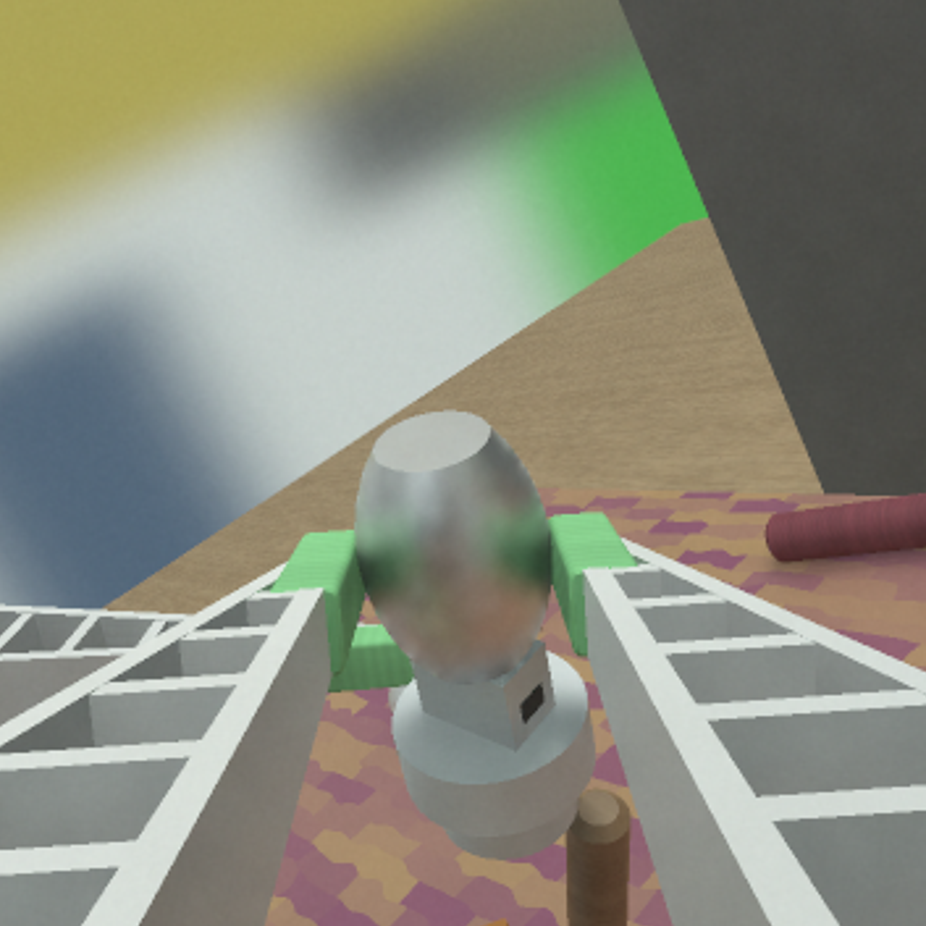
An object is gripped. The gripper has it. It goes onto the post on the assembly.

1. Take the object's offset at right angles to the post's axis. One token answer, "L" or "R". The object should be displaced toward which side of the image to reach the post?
R
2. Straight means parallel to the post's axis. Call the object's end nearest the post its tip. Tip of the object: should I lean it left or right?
Left.
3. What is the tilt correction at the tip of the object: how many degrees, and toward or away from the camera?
5° away from the camera
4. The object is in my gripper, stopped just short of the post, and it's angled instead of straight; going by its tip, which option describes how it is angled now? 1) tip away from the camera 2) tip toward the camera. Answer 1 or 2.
2
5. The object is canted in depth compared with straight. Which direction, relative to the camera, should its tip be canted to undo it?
Away from the camera
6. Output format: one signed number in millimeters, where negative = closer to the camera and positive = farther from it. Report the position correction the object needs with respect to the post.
3.9
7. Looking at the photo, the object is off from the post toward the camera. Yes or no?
Yes
